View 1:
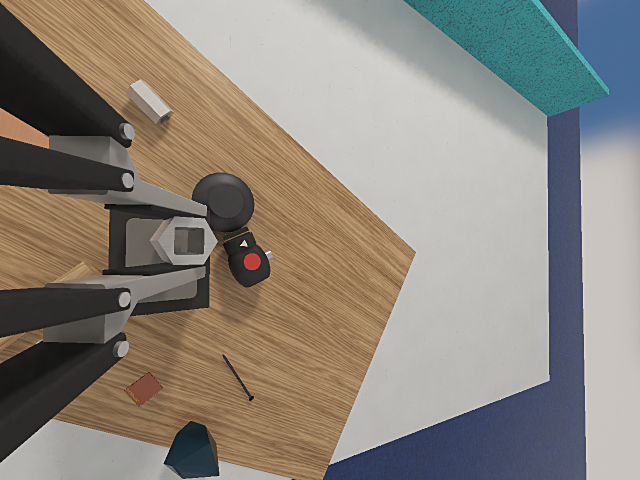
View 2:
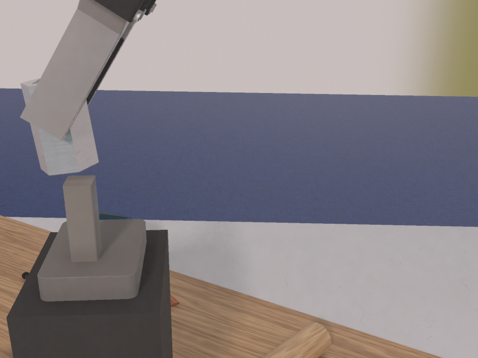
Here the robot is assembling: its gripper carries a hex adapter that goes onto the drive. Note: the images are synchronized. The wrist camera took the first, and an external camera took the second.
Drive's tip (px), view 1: [169, 245]
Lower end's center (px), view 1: [175, 240]
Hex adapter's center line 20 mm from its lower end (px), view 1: [182, 240]
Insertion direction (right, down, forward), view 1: [-0.51, 0.04, 0.86]
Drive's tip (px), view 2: [79, 180]
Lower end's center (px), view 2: [70, 166]
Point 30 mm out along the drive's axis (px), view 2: [72, 117]
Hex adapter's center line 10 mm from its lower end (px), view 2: [65, 144]
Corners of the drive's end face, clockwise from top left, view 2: [68, 175], [95, 175], [91, 185], [62, 186]
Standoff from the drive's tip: 8.1 mm
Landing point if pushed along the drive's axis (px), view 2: [71, 182]
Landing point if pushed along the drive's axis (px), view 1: [174, 241]
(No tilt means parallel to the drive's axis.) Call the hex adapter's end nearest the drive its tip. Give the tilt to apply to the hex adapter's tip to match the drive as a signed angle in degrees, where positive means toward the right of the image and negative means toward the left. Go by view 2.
-6°
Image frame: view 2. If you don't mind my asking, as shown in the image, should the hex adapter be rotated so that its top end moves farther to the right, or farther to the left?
Its top end should move 6° farther to the right.
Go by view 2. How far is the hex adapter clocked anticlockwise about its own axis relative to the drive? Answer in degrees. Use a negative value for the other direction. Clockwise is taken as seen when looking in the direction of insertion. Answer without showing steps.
-1
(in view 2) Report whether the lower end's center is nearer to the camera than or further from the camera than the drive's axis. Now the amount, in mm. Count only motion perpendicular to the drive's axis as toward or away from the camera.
1.9 mm nearer
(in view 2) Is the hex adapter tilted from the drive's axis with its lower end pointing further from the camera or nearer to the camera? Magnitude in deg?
4° nearer
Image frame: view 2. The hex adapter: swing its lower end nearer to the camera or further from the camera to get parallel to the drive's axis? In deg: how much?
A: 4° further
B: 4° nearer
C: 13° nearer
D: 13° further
A
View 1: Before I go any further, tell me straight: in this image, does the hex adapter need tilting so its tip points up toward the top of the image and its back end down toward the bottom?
No
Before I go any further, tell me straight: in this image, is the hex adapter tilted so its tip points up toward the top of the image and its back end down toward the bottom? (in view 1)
Yes
